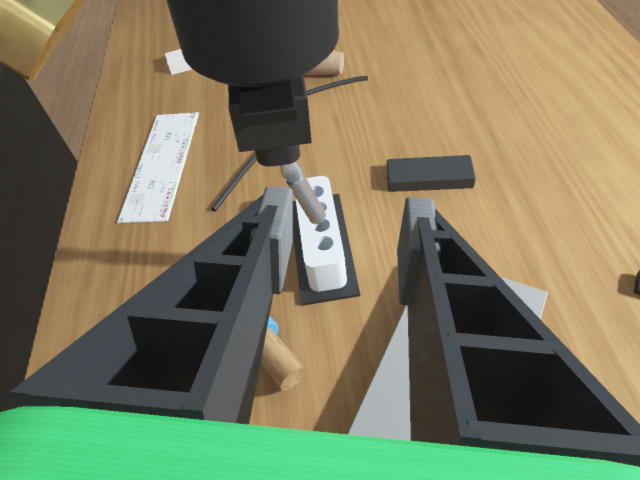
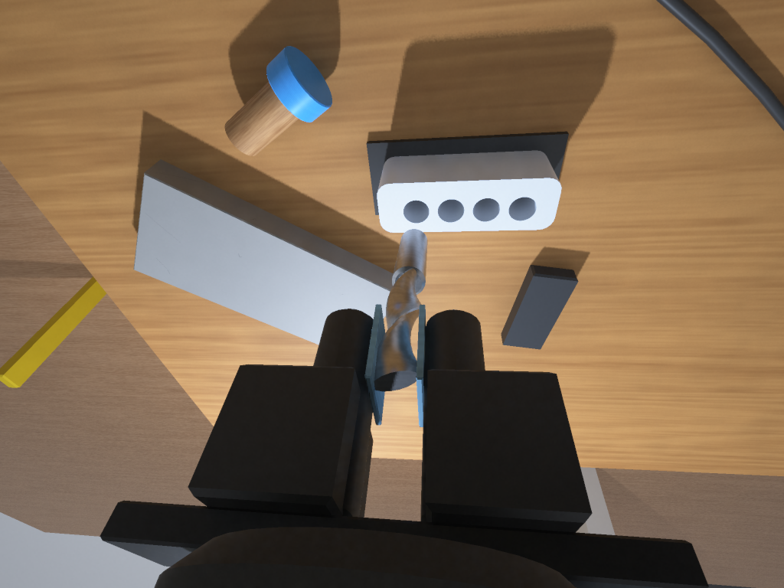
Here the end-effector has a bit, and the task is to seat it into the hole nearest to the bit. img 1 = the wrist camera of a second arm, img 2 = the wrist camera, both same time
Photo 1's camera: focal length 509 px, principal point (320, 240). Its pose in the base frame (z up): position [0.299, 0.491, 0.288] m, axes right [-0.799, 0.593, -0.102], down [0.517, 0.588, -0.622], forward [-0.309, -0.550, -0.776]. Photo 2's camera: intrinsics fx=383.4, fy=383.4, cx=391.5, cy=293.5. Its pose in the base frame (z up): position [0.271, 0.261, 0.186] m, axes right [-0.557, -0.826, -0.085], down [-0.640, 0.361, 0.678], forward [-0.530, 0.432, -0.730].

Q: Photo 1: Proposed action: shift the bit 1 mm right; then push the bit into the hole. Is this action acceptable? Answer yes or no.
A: No. Tilt the bit's tail end 14.4 deg right, pivoting on its leading end. Then make that move, and push it straight in.
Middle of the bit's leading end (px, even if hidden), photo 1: (318, 218)
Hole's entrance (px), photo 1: (324, 243)
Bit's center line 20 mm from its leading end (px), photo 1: (306, 197)
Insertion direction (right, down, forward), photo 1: [0.10, 0.62, 0.78]
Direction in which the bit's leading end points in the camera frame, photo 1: [0.34, 0.57, 0.75]
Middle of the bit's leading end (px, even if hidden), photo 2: (414, 240)
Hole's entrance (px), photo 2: (416, 212)
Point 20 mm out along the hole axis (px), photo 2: (414, 236)
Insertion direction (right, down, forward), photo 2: [0.09, -0.68, 0.73]
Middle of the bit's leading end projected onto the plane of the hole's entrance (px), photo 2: (416, 209)
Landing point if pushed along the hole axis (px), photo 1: (322, 243)
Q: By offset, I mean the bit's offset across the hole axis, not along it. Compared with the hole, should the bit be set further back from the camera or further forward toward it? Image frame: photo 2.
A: Further back
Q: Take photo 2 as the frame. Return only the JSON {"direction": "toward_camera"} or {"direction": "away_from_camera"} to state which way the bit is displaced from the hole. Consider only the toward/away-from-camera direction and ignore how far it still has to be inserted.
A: {"direction": "toward_camera"}
